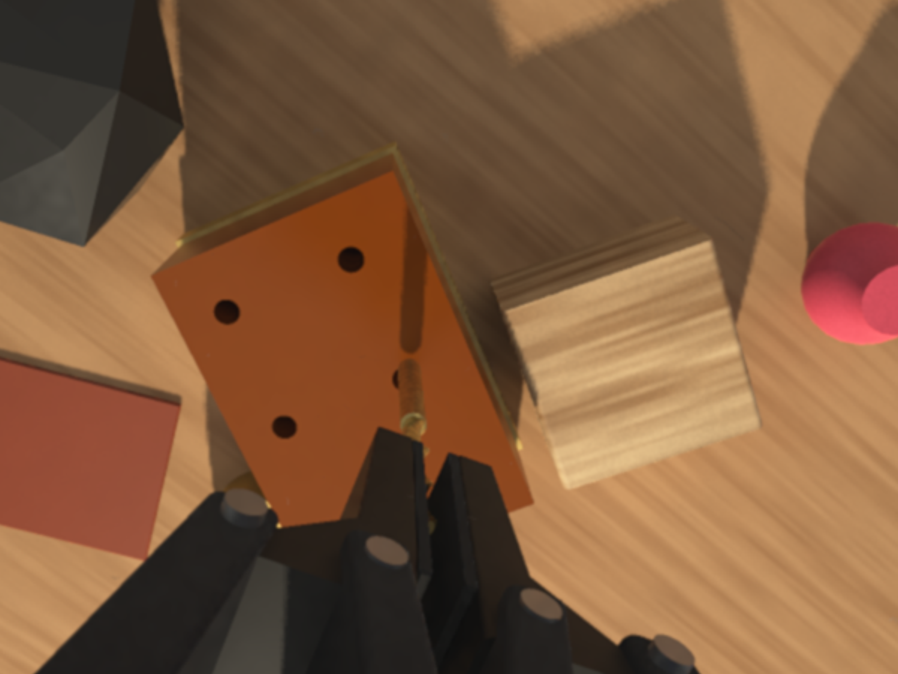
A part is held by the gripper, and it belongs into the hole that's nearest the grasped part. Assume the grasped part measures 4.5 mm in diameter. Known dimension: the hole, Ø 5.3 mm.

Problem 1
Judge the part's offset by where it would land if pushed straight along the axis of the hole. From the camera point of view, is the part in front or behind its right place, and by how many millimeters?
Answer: In front, 3.0 mm
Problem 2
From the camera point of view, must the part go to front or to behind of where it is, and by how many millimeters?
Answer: To behind, 3.0 mm
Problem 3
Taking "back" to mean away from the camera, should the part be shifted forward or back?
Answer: back
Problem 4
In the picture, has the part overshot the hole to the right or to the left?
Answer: It has overshot to the right.
